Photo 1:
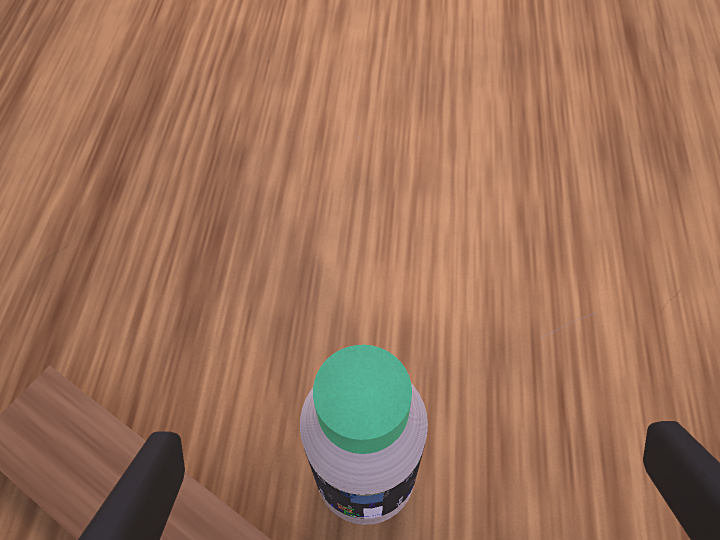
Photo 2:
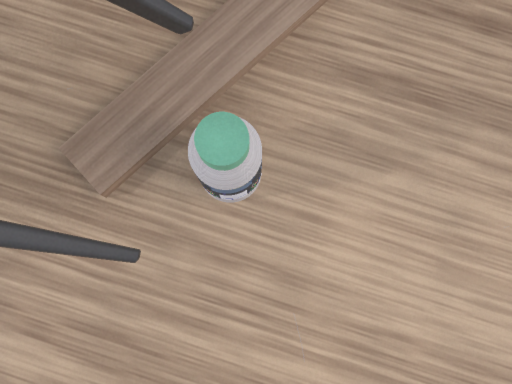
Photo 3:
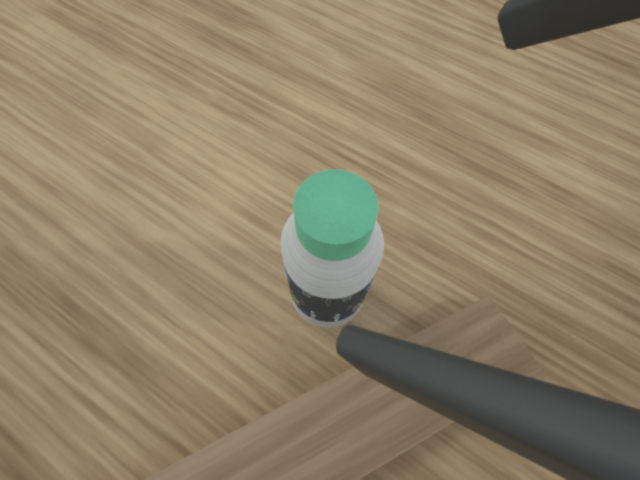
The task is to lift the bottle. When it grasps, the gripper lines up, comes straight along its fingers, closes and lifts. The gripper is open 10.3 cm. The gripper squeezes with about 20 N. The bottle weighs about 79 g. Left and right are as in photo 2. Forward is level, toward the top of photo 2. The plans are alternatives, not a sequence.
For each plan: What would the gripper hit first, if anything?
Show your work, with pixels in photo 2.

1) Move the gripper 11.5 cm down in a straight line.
Path of the gripper's tip: [161, 137] to [189, 178]
Height above the table: 12.6 cm to 1.1 cm
After 10.8 cm, a finger hits the bar at [201, 97].
Answer: The bar

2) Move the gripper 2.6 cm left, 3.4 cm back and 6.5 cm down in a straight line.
Path of the gripper's tip: [161, 137] to [131, 224]
Height above the table: 12.6 cm to 6.1 cm
Nothing is in the way.
Answer: Nothing
